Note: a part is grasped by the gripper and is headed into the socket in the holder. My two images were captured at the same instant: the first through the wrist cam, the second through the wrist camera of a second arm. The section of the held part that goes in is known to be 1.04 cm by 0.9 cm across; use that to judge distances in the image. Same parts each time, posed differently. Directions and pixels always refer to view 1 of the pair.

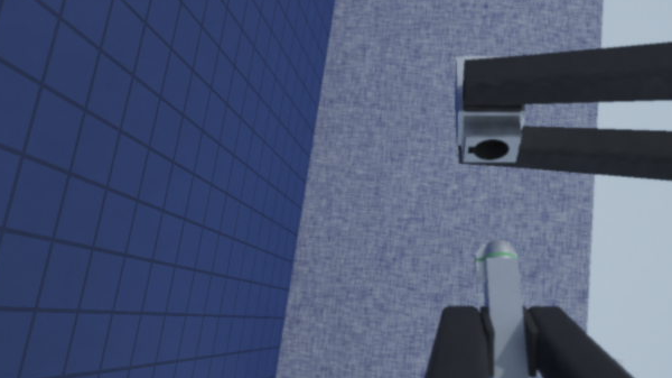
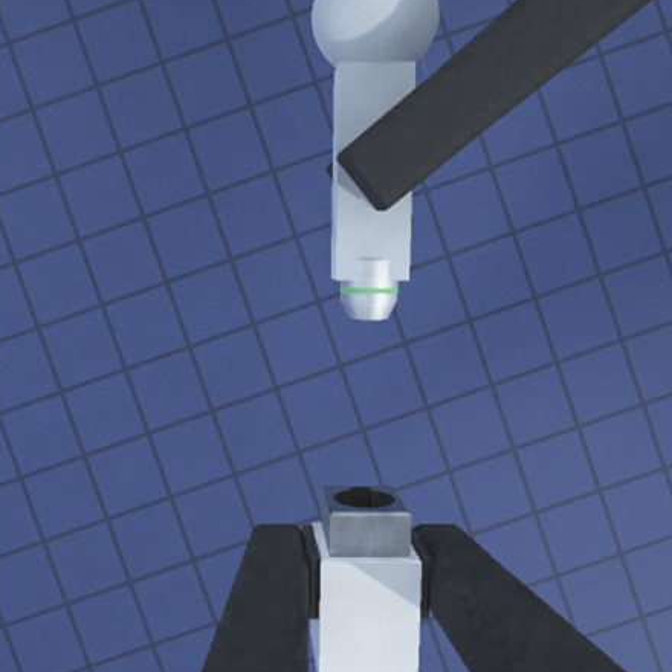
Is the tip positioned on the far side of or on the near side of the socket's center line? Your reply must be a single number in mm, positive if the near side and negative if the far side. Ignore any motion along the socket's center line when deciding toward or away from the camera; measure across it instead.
0

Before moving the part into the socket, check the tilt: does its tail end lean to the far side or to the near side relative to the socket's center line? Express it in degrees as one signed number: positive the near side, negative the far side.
0

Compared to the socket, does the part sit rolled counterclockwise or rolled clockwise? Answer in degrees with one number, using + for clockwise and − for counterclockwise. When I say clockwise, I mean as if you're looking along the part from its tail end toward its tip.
0

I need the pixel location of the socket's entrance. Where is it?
(491, 150)

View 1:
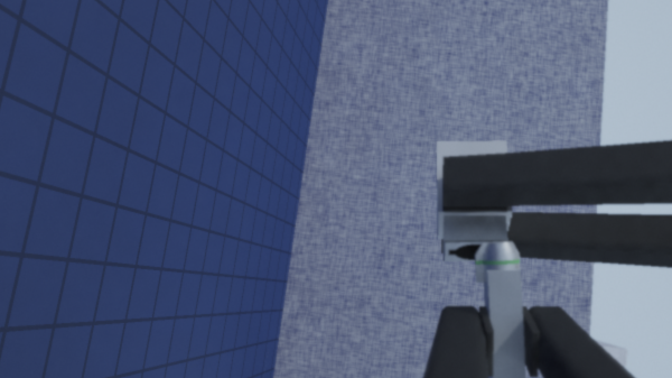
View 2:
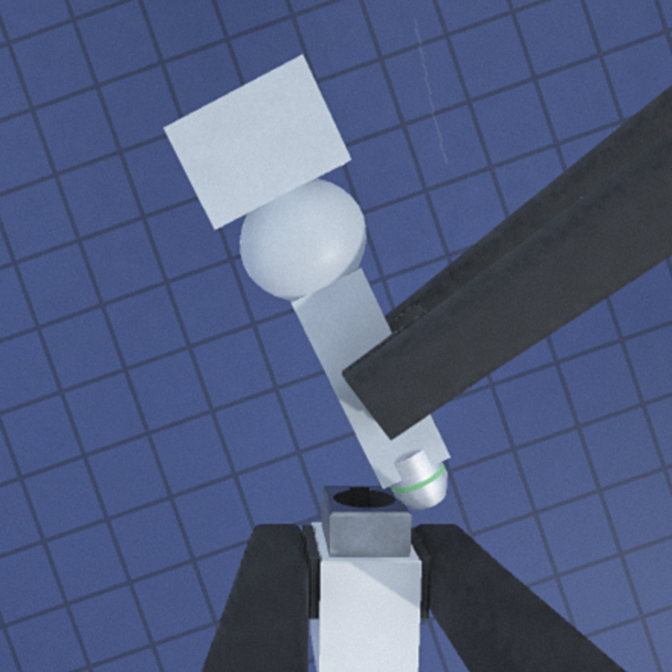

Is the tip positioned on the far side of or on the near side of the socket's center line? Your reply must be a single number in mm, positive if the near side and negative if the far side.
9

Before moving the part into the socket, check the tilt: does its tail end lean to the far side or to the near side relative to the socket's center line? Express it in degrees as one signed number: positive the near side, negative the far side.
-27

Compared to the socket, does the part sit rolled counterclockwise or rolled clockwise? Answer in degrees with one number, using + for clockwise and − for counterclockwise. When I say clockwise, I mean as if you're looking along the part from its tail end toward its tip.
1

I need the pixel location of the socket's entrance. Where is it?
(474, 252)

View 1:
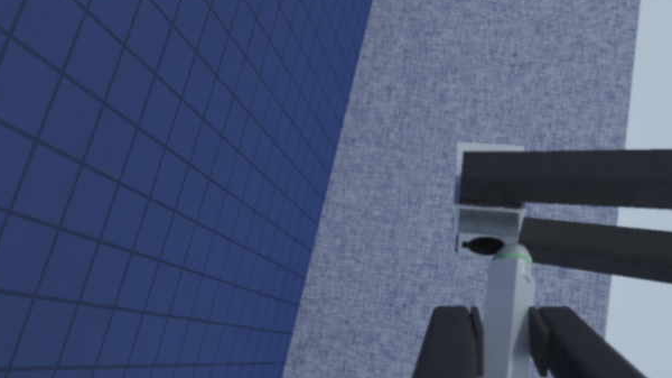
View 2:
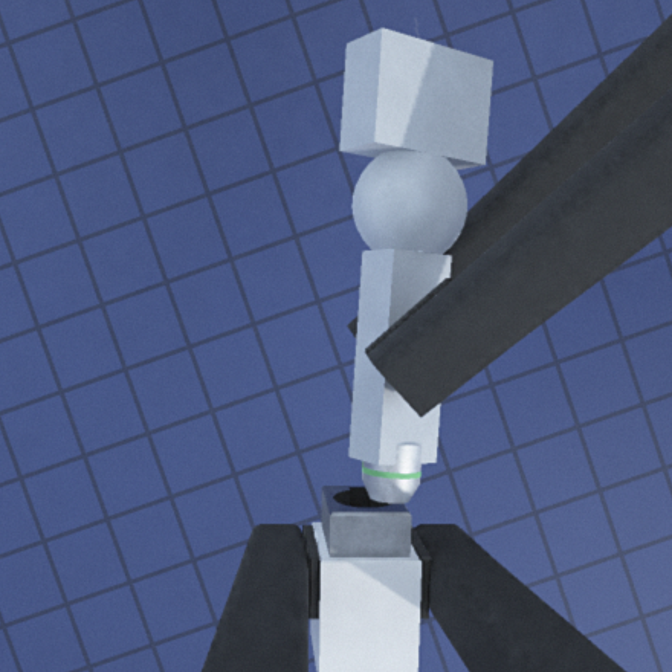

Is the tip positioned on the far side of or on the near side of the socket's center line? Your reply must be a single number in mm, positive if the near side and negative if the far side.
2

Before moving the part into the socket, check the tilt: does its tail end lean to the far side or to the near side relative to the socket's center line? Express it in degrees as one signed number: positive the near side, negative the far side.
4

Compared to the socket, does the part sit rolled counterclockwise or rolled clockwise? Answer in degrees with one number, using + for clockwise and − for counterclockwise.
-30

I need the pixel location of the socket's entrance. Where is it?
(486, 246)
